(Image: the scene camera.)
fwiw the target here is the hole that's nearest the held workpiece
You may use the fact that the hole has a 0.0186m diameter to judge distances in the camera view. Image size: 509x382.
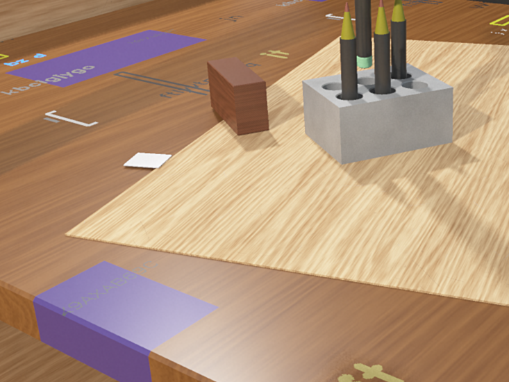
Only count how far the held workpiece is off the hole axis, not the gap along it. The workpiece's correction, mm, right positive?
1.8 mm
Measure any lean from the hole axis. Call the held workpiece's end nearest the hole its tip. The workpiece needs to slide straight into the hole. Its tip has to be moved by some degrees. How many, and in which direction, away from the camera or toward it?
9 degrees, toward the camera.
